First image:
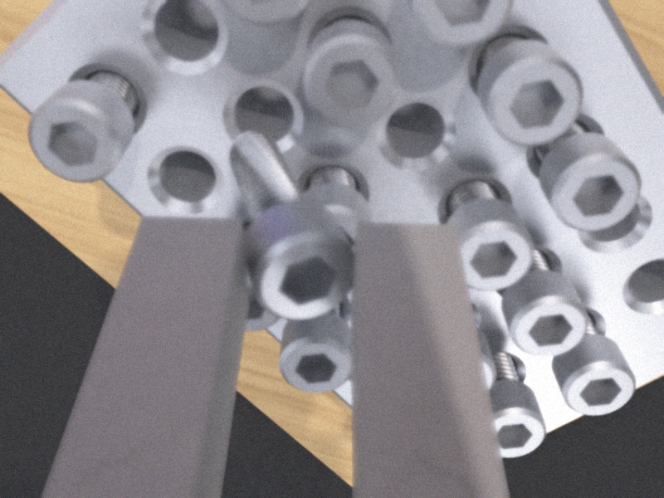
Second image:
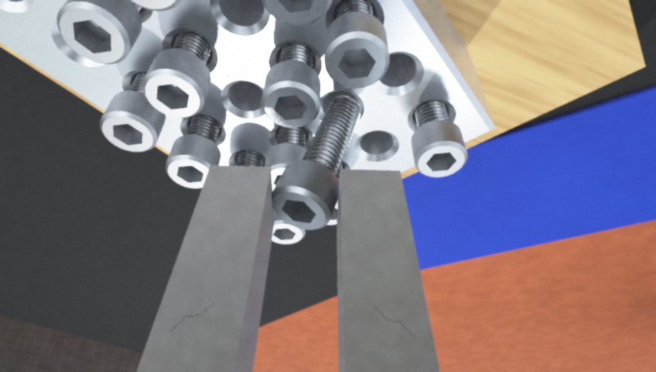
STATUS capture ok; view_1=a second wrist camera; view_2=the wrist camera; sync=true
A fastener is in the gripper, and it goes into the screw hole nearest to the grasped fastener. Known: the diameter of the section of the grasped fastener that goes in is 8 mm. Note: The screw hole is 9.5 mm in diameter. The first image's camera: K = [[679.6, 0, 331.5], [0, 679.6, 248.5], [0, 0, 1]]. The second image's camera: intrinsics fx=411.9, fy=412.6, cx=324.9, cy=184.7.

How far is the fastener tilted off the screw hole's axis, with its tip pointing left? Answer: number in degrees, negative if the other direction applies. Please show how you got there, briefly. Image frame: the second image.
Tip at (346, 108)
30 mm back along its center line: (305, 197)
If it were straight, that would be at (347, 206)
The difference has a component of 42.3 px left
At about 5.06 px/mm, that's 42.3 / 5.06 = 8.4 mm
Its tail end leans asin(8.4 / 30) = 16° that way, so its tip points right
Answer: -16

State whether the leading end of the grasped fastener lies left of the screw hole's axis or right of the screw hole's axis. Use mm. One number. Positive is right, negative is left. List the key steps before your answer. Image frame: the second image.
Tip at (346, 108), screw hole at (340, 109)
Gap along the axis ≈ 4.1 mm
Pushed straight in, it lands at (345, 97)
Its miss has a component of 5.9 px right
Scale that way ≈ 3.94 px/mm
Offset = 5.9 / 3.94 = 1.5 mm
Answer: +1.5

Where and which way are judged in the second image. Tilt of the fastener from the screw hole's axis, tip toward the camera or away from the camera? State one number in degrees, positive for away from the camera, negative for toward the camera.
+3

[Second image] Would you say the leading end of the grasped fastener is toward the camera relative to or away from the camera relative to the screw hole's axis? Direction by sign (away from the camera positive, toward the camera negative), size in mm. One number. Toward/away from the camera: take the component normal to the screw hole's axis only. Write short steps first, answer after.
The second image: tip at (346, 108), screw hole at (340, 109)
The first image: tip at (253, 153), screw hole at (263, 119)
Let g be the gap along the axis, d the offset away from the second image's camera, and s the offset to the right in the second image
s ≈ 1.5 mm
In the second image it looks -0.3 mm out along the axis: 0.64 g + 0.77 d - 0.01 s = -0.3
In the first image it looks 5.4 mm out along the axis: 0.38 g - 0.88 d + 0.29 s = 5.4
Solving: g = 4.2 mm, d = -3.8 mm
Answer: -3.8
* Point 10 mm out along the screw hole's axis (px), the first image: (256, 145)
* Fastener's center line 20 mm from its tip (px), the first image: (281, 219)
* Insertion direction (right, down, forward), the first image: [0.00, -0.53, 0.85]
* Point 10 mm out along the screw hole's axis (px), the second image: (340, 136)
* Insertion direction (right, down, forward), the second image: [0.02, -0.77, 0.64]
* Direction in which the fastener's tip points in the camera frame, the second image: [0.30, -0.71, 0.64]
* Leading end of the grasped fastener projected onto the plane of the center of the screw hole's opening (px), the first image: (255, 142)
